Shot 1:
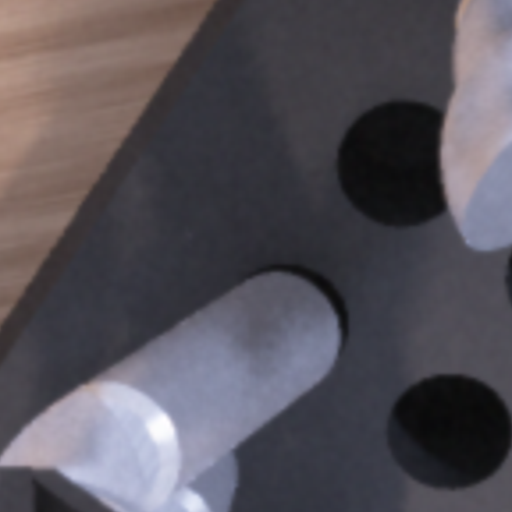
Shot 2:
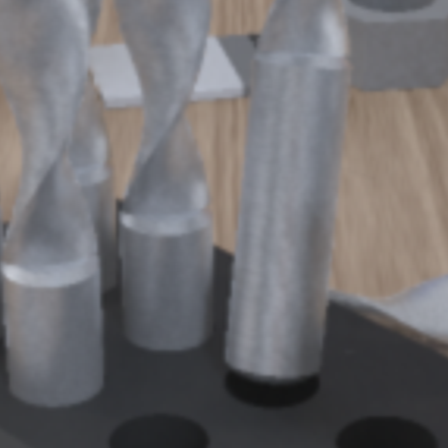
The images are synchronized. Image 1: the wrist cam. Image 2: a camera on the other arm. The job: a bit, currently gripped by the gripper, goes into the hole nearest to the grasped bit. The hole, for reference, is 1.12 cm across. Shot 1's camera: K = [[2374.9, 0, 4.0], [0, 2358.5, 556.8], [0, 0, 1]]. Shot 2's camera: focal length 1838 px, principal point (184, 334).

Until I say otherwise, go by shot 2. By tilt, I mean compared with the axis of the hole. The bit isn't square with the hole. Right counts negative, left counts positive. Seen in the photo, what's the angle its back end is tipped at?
-5°

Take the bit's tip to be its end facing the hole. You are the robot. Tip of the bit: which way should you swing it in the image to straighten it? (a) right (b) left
a

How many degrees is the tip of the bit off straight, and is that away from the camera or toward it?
16°, toward the camera
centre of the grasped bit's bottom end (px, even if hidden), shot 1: (285, 329)
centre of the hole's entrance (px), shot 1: (285, 324)
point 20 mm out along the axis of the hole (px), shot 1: (264, 399)
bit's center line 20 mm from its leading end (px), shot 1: (195, 393)
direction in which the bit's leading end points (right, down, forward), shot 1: [0.46, -0.34, 0.82]
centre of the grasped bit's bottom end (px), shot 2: (271, 372)
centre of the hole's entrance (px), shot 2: (271, 382)
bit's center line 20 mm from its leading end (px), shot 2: (288, 200)
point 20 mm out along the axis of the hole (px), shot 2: (274, 227)
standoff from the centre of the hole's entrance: 1.4 mm
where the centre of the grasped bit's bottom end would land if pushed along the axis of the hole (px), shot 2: (271, 382)
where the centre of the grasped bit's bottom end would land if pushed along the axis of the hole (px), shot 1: (286, 324)
